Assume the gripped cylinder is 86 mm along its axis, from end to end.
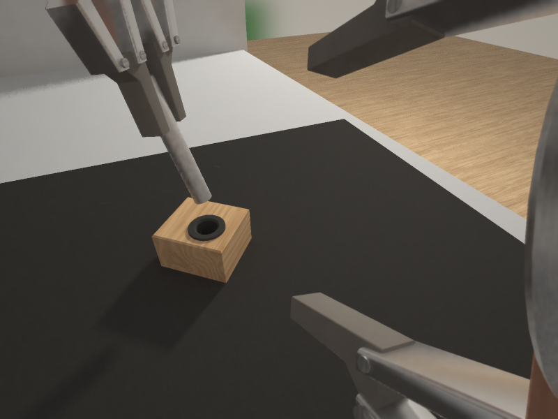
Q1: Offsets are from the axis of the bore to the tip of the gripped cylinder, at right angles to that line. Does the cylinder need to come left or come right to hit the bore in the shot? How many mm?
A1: Left, 1.1 mm

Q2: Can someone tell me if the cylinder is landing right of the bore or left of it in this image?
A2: It's landing right of it.

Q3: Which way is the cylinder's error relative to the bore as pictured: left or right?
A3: Right

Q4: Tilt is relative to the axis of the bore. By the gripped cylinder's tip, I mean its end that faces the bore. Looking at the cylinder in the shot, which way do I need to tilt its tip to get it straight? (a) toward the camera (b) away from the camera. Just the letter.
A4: b

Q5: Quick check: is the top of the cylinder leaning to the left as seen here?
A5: Yes.

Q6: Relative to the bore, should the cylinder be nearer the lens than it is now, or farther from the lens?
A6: Nearer

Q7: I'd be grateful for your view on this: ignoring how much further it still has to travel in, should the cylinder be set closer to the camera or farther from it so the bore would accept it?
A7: closer
